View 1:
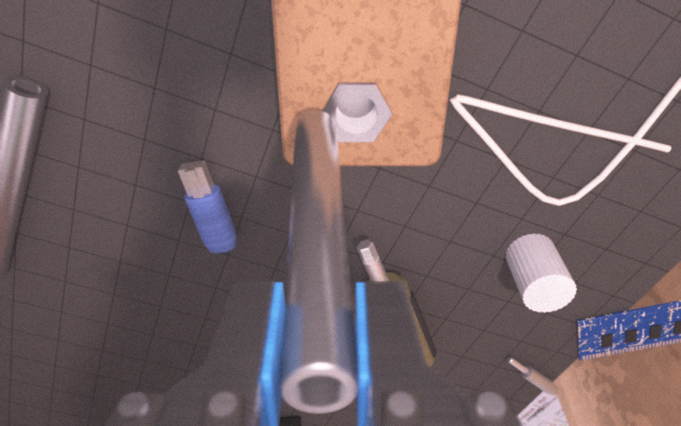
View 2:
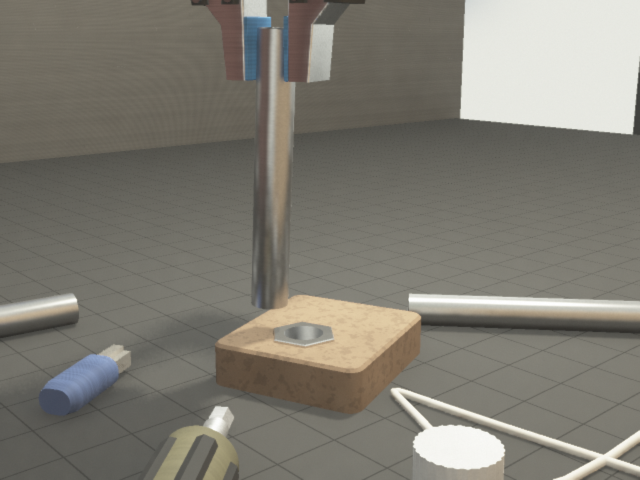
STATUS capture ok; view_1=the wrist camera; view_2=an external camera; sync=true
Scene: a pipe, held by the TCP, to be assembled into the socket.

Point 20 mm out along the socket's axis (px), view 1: (358, 136)
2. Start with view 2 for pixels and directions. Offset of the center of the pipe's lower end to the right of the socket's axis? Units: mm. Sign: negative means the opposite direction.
-14.7
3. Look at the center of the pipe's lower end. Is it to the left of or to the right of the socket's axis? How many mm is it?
14.7 mm left
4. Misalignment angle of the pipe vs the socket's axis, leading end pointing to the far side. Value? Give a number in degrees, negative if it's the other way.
1
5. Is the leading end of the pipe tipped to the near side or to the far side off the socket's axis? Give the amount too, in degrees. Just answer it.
1° to the far side
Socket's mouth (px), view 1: (356, 114)
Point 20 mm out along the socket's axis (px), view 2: (303, 288)
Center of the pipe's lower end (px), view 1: (315, 129)
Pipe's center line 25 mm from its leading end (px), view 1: (316, 161)
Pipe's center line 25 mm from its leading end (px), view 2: (271, 248)
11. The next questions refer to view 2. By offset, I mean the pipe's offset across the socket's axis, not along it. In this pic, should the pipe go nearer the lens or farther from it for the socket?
Nearer
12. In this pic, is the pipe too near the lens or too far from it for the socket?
Too far
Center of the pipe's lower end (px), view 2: (269, 303)
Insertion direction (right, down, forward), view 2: [0.00, 0.97, 0.24]
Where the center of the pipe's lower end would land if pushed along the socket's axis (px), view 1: (316, 116)
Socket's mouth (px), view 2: (303, 332)
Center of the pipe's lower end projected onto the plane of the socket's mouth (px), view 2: (269, 327)
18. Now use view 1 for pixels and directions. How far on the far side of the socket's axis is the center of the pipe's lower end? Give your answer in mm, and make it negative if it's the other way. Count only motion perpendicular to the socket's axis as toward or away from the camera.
1.3
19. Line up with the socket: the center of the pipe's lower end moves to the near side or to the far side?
Near side
